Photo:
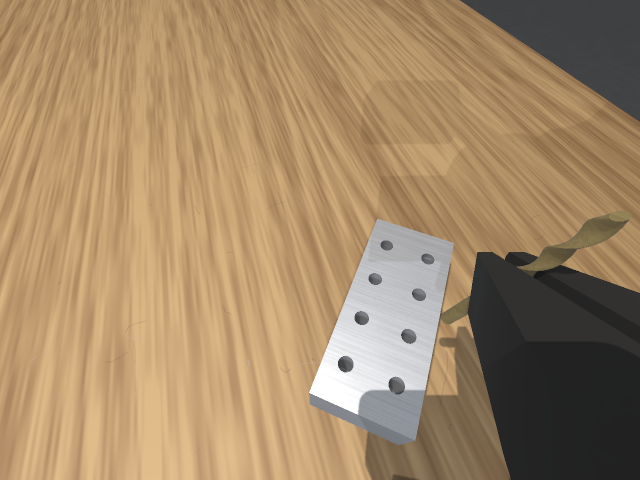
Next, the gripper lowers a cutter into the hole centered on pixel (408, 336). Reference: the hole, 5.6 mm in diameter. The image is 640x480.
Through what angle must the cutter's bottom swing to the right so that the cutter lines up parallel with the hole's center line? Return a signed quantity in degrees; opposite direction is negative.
2.7
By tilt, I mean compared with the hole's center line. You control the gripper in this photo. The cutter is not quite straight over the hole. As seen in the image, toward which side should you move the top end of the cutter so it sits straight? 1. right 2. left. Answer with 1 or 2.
2
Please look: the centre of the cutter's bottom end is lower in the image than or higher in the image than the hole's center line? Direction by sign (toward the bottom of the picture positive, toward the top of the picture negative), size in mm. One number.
-1
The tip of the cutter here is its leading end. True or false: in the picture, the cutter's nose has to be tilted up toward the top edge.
False
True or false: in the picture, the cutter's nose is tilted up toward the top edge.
True
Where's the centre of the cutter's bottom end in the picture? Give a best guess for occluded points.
[446, 318]
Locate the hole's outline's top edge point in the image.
[407, 328]
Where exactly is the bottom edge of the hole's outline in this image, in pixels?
[410, 343]
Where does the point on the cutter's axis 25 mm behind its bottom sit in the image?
[486, 295]
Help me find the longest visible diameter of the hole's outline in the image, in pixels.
16
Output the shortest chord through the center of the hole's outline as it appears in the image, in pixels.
14
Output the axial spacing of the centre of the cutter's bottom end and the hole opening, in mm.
16
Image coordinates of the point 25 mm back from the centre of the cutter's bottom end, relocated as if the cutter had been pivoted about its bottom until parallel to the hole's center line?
[478, 282]
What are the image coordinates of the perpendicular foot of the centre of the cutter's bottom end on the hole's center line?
[420, 320]
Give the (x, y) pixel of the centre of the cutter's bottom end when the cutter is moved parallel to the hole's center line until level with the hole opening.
[432, 334]
